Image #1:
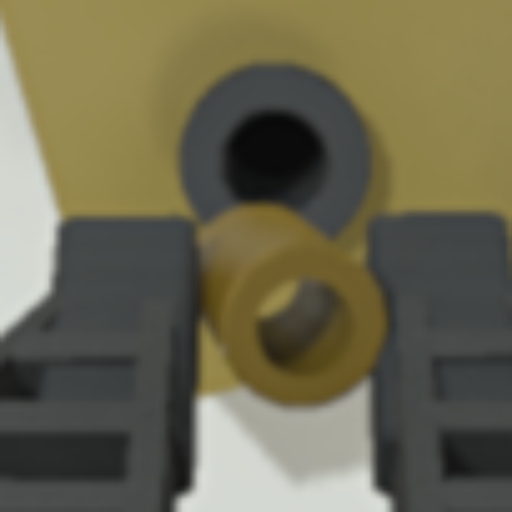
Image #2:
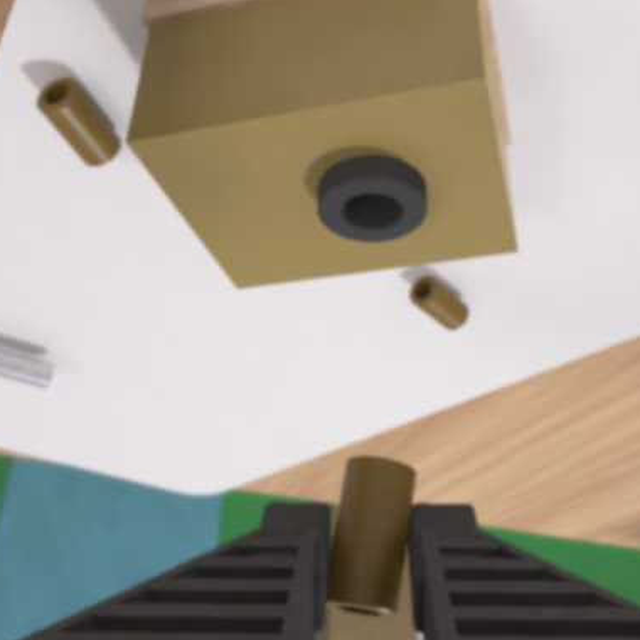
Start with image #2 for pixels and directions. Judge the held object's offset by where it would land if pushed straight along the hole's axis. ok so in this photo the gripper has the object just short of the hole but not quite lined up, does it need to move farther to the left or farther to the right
farther to the left

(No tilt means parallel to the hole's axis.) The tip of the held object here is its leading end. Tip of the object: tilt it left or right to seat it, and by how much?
Left by 9°

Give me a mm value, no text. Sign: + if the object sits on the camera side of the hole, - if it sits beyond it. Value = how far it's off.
2

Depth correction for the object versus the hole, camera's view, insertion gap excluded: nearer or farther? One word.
farther

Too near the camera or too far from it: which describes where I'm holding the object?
Too near the camera.
